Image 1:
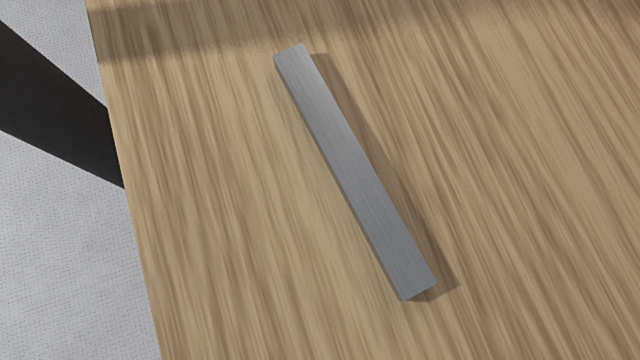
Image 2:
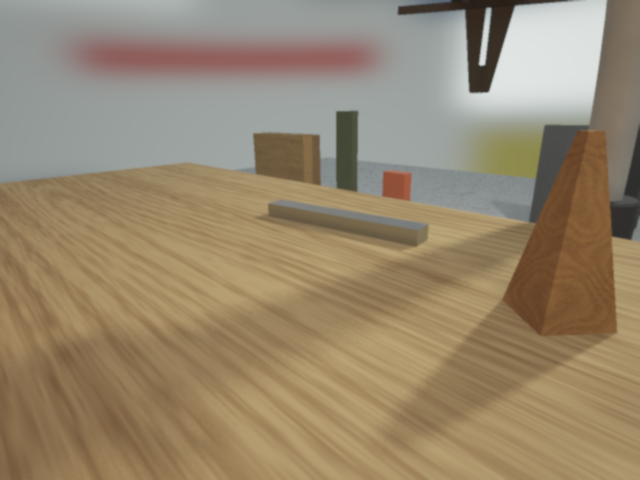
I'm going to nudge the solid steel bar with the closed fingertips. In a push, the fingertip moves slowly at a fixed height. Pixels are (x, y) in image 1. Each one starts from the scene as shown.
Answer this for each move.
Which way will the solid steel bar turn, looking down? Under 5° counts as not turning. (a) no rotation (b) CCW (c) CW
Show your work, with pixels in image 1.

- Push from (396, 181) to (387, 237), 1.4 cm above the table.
Center of mass: (347, 163)
Looking along the push, its line passes 4.0 cm left of the center of mass.
Pushing on the left turns it clockwise.
Answer: c

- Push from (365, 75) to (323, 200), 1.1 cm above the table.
Center of mass: (347, 163)
Looking along the push, its line passes 0.9 cm right of the center of mass.
Pushing on the right turns it counterclockwise.
Answer: b

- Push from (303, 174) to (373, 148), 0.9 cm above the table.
Center of mass: (347, 163)
Looking along the push, its line passes 0.5 cm left of the center of mass.
Pushing on the left turns it clockwise.
Answer: c

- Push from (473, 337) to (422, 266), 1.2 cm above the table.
Center of mass: (347, 163)
The line of the push goes through the center of mass.
That leaves almost no lever to turn it.
Answer: a
